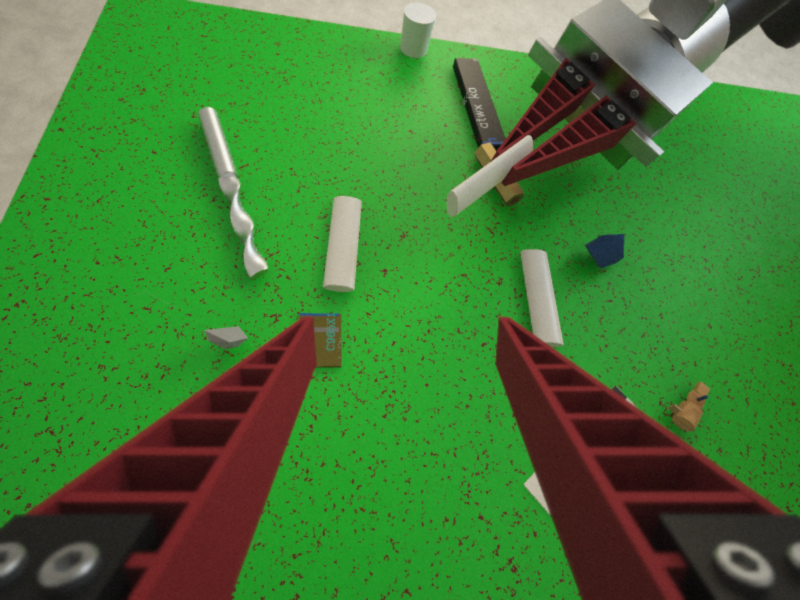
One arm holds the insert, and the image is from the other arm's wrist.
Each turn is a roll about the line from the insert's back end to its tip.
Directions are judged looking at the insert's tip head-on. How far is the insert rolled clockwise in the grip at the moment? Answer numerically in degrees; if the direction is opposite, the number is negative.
-19

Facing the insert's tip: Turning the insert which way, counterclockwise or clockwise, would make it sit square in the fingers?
clockwise
